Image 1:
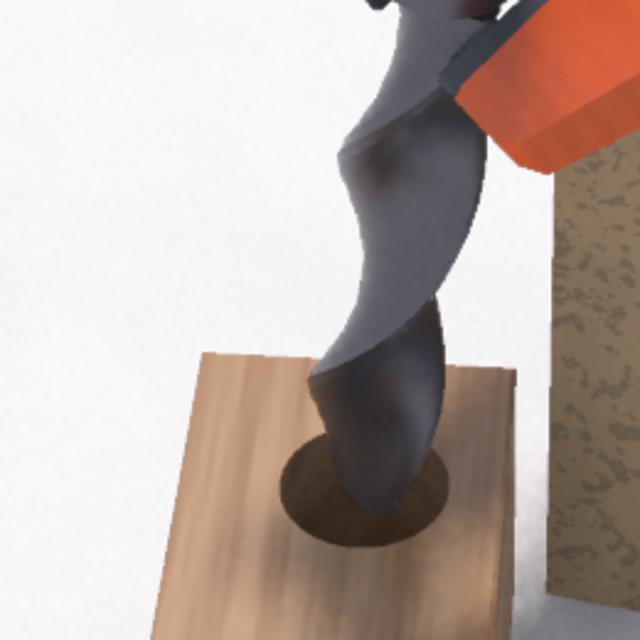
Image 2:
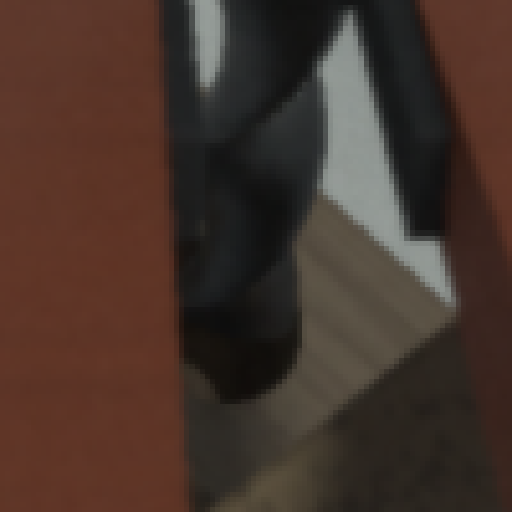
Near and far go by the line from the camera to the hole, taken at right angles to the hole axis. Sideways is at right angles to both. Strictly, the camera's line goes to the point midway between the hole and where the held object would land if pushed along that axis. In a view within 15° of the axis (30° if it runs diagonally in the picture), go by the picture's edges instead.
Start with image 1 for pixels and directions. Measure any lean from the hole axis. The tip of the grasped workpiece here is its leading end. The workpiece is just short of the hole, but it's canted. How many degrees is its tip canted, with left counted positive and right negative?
+6°
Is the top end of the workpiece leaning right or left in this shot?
Right.
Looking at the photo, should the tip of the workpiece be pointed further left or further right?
It should be pointed further right.
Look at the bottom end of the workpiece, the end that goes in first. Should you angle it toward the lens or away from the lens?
toward
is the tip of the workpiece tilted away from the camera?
yes
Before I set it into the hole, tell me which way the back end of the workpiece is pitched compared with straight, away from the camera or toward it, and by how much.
Toward the camera by 9°
